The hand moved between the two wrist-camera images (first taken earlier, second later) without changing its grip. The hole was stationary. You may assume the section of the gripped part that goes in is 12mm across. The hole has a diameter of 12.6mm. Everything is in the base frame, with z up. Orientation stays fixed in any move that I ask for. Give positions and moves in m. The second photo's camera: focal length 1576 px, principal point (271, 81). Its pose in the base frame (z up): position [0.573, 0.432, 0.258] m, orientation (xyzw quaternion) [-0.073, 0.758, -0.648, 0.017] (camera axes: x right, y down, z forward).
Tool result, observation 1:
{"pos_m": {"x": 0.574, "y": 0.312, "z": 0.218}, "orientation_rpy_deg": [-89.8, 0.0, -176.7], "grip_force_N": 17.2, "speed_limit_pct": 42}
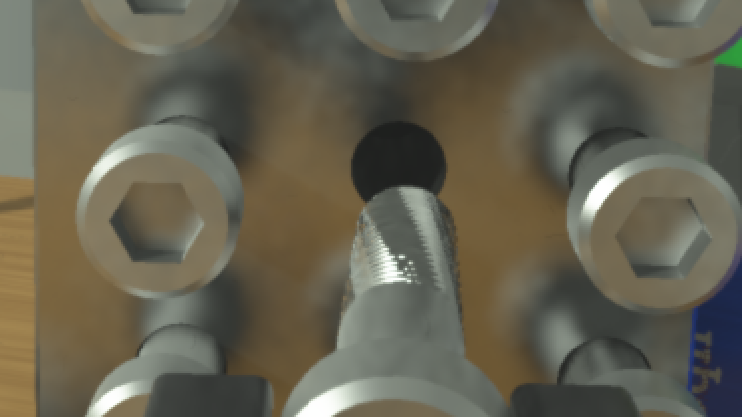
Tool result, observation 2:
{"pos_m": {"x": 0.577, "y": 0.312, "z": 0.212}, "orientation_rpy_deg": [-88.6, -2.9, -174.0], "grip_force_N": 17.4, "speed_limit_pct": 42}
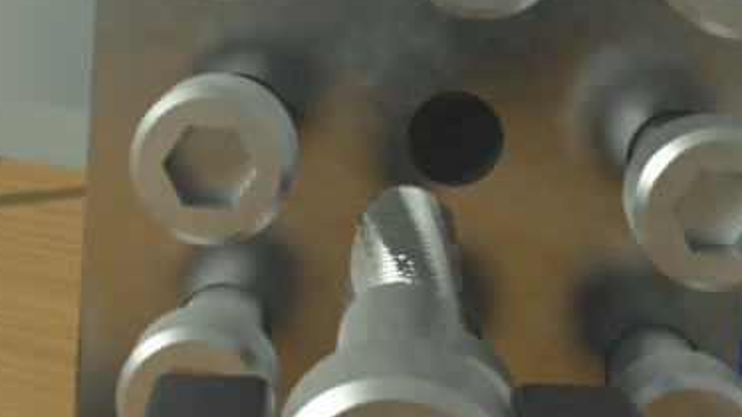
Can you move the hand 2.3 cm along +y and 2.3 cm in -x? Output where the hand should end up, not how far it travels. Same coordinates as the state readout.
{"x": 0.554, "y": 0.335, "z": 0.212}

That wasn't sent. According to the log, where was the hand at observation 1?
{"x": 0.574, "y": 0.312, "z": 0.218}
